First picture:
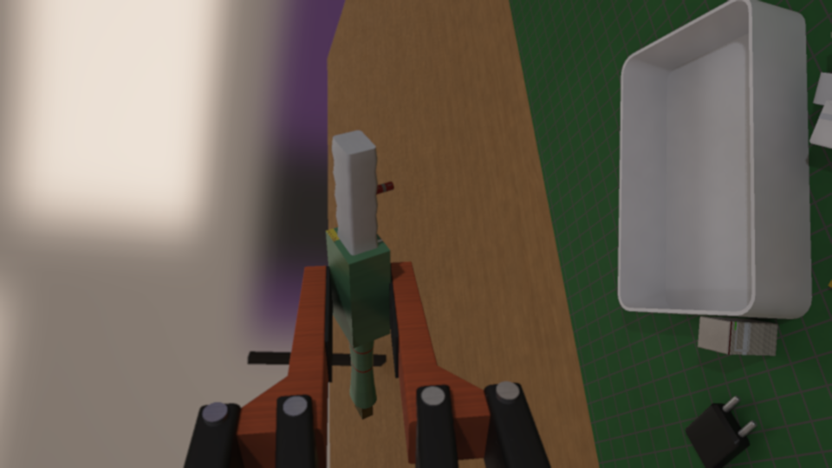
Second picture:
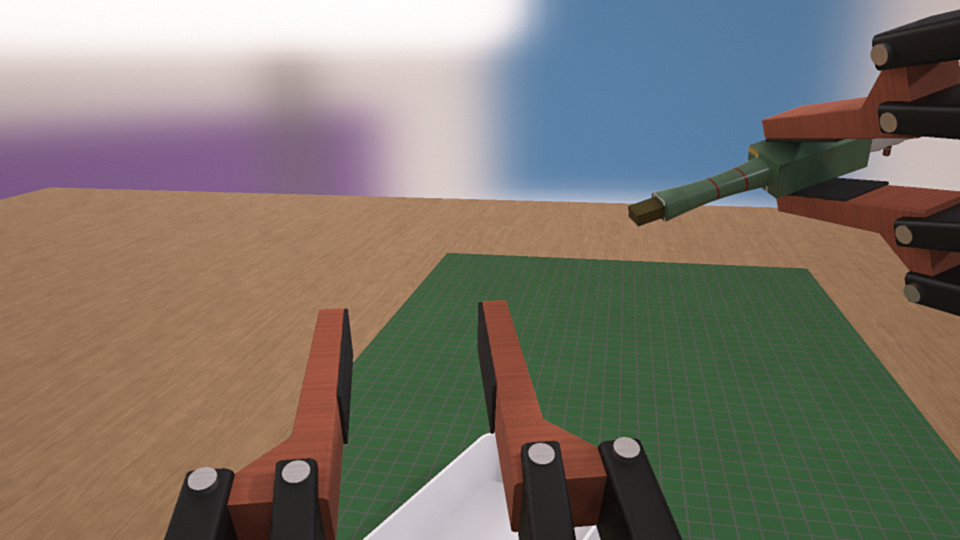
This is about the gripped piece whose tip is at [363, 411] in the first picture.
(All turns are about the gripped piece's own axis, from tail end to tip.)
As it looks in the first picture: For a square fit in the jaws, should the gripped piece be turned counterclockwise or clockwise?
Clockwise

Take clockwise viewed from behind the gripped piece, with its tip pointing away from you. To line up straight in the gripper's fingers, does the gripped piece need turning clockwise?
Yes

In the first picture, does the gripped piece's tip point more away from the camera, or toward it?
Away

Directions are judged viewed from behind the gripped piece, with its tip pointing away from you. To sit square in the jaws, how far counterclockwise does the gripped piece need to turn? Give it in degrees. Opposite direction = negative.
-23
